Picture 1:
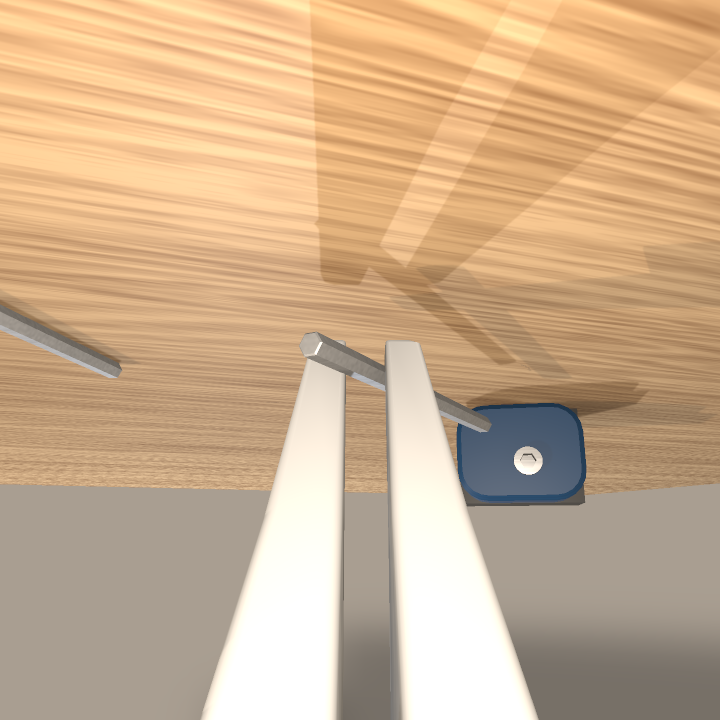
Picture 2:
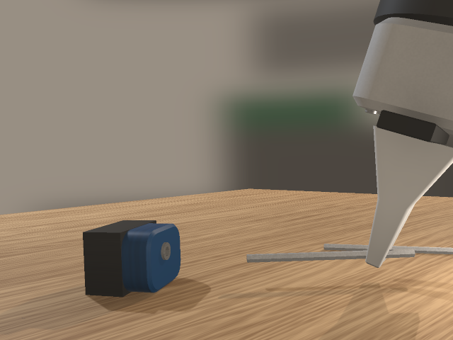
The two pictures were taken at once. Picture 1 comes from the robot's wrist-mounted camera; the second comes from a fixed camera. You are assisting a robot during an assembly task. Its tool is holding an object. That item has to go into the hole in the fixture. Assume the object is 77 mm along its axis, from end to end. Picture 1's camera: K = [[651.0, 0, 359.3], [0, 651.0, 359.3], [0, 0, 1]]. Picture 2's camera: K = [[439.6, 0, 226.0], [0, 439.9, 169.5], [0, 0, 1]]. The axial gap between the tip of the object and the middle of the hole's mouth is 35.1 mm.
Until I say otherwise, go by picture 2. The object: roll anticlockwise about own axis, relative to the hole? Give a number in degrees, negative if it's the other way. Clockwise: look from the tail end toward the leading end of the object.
0

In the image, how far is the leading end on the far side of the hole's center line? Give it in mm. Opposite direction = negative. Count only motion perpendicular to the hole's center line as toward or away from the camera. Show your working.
Leading end at (246, 258), hole at (167, 251)
Gap along the axis ≈ 35.1 mm
Pushed straight in, it lands at (176, 256)
Its miss has a component of 9.7 px further from the camera
Scale that way ≈ 0.83 px/mm
Offset = 9.7 / 0.83 = 11.7 mm
=> 11.7

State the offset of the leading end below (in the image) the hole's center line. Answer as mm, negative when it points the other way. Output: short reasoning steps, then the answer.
Leading end at (246, 258), hole at (167, 251)
Gap along the axis ≈ 35.1 mm
Pushed straight in, it lands at (176, 256)
Its miss has a component of 5.0 px toward the bottom of the picture
Scale that way ≈ 2.15 px/mm
Offset = 5.0 / 2.15 = 2.3 mm
=> 2.3

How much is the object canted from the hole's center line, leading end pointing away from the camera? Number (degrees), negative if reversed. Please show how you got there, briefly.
If it were straight, the object would be seen about 76° from end-on
It's seen about 92° from end-on
Its tail end leans 92 - 76 = 16° further from the camera, so its leading end points nearer to the camera
=> -16
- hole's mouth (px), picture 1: (528, 460)
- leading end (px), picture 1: (484, 425)
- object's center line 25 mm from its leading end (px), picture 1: (446, 407)
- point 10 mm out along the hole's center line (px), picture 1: (529, 456)
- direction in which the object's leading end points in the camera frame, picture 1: [0.48, 0.23, 0.85]
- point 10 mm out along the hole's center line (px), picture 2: (187, 251)
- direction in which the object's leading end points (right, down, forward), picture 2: [-1.00, 0.03, 0.00]
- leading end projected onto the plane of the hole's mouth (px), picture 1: (488, 444)

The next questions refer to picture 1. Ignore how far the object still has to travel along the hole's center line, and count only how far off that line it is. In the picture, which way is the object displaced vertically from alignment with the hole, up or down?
Up

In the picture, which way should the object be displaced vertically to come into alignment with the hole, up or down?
Down
